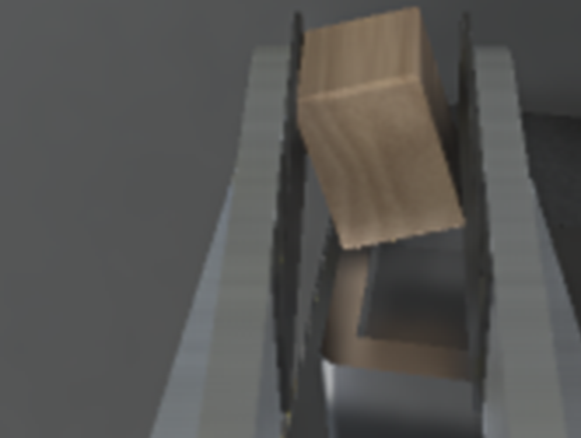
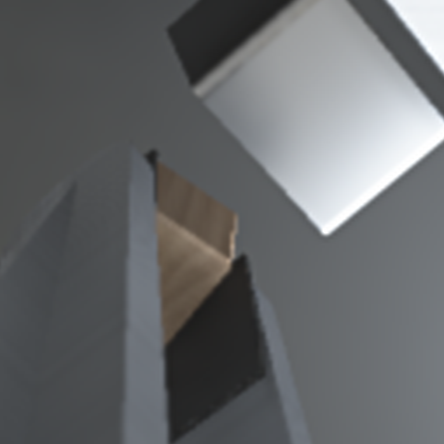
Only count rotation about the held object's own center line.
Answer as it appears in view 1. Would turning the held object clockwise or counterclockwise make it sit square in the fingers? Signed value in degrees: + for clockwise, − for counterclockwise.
-1

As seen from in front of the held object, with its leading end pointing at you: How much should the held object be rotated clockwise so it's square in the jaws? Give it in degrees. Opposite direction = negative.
1

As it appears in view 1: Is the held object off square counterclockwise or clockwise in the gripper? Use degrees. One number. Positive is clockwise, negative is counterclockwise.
1
